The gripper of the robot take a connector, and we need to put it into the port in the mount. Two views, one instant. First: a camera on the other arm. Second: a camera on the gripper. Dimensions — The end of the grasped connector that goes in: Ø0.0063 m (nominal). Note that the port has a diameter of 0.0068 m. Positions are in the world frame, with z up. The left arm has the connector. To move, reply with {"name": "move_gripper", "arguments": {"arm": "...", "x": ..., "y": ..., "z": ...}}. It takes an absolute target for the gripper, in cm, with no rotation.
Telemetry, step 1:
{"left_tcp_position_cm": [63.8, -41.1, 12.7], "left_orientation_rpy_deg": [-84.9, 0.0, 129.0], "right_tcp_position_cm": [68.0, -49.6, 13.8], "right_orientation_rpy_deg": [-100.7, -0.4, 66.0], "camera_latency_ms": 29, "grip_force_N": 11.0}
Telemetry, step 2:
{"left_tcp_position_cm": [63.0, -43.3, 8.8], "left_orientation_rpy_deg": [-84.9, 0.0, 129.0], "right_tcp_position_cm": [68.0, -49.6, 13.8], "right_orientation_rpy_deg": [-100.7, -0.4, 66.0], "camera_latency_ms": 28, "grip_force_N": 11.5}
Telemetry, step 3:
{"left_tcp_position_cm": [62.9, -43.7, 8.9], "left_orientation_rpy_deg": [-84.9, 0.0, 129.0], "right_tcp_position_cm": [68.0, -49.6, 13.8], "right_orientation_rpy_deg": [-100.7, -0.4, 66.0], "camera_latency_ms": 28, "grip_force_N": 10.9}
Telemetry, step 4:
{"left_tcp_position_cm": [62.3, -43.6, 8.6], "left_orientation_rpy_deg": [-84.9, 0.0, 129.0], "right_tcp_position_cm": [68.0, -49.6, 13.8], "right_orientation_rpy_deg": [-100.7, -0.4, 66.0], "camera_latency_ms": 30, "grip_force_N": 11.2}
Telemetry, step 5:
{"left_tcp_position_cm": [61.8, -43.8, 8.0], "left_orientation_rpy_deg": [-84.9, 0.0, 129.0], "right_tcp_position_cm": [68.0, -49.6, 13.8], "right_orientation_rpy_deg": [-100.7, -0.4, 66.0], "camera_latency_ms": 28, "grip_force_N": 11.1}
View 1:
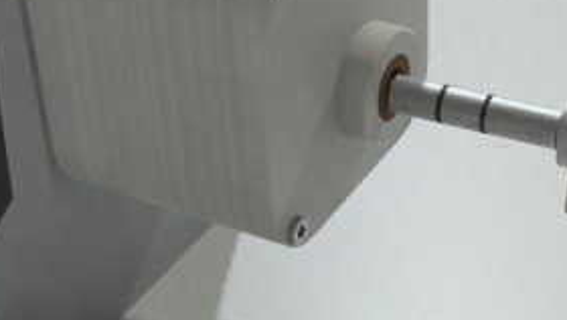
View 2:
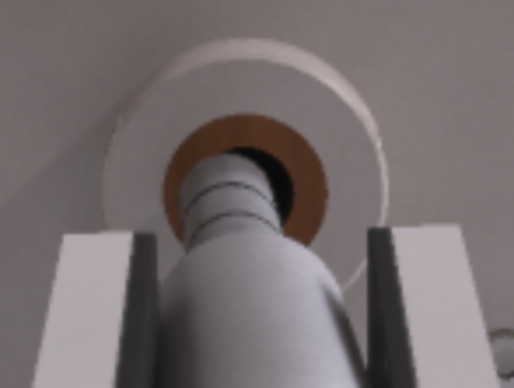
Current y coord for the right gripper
-49.6 cm
